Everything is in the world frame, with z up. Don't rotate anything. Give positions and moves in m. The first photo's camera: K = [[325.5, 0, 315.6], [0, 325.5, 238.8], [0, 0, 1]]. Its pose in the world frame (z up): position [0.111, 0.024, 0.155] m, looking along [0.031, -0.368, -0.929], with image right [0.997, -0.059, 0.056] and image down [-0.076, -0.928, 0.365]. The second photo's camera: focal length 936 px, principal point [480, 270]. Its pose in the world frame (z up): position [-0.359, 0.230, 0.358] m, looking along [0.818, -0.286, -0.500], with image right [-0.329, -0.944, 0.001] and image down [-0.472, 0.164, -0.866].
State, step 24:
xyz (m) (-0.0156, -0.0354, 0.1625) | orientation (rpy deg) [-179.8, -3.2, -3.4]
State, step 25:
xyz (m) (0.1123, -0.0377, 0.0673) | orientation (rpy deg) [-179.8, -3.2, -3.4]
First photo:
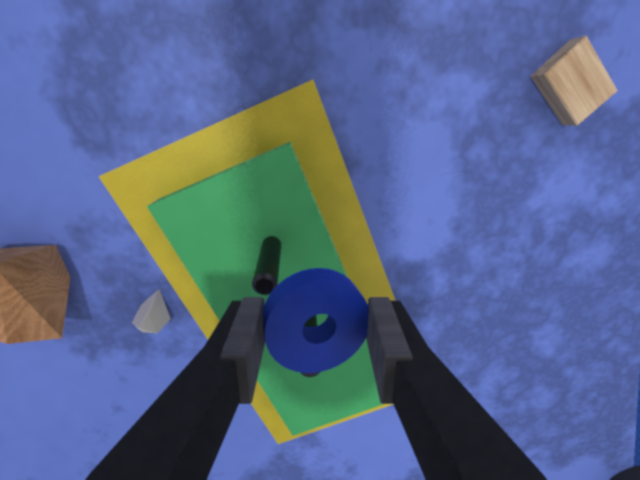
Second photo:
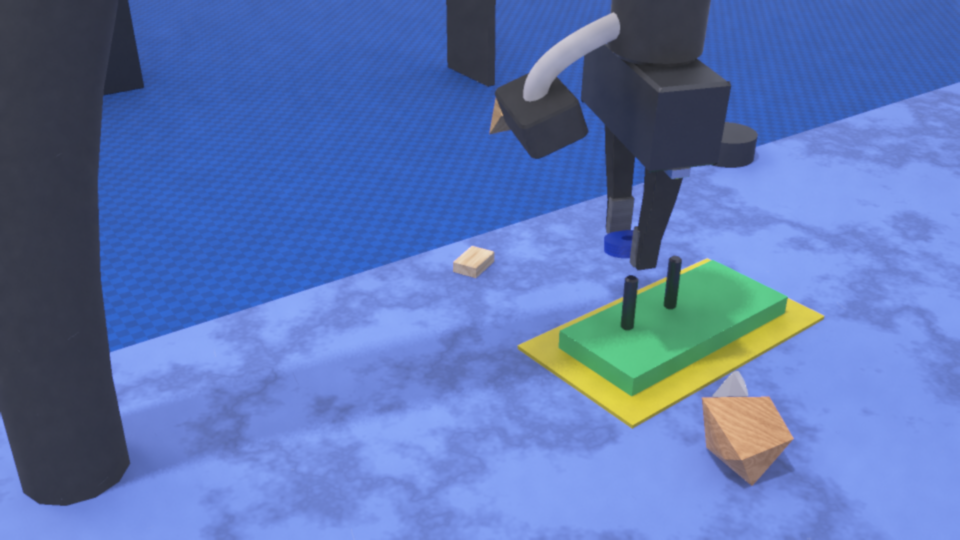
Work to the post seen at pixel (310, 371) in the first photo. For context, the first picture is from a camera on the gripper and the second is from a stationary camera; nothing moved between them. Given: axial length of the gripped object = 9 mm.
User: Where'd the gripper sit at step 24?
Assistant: (-0.0156, -0.0354, 0.1625)

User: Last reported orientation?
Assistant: [-179.8, -3.2, -3.4]

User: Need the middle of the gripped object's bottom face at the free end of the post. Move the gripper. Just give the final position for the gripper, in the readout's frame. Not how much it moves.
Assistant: (0.1097, -0.0714, 0.0569)

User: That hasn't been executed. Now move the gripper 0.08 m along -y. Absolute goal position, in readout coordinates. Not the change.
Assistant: (0.1123, -0.1177, 0.0673)
